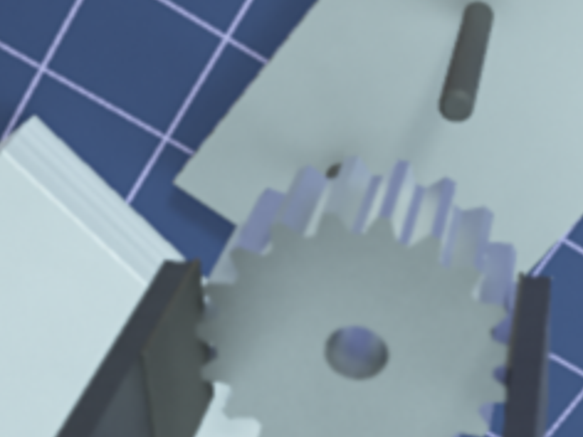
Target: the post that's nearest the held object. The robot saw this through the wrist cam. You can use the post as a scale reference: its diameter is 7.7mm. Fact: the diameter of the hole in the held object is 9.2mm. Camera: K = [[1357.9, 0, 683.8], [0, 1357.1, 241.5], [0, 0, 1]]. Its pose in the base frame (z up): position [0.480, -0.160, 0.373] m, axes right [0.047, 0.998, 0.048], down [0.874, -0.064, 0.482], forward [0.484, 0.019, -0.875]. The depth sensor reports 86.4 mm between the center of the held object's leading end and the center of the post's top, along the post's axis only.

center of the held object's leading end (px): (376, 289)
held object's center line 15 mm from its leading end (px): (360, 341)
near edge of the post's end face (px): (458, 97)
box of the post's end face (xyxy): [442, 96, 468, 119]
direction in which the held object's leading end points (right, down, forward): [-0.04, -0.47, 0.88]
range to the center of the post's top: 29.4 cm
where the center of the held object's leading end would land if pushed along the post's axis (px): (438, 78)
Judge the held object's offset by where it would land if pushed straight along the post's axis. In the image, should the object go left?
No
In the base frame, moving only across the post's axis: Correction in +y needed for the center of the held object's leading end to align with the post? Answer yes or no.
yes
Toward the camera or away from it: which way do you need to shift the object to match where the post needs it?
Away
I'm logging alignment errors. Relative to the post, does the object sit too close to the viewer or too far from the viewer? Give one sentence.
It sits too close to the viewer.
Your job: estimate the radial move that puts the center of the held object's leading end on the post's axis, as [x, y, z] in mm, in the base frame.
[7.0, 2.6, 0.0]
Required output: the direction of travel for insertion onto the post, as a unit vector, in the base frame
[0.00, 0.00, -1.00]
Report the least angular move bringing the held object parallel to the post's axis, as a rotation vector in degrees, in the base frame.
[-1, 1, 0]
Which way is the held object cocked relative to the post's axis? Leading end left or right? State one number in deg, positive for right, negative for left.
1
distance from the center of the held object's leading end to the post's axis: 0.007 m
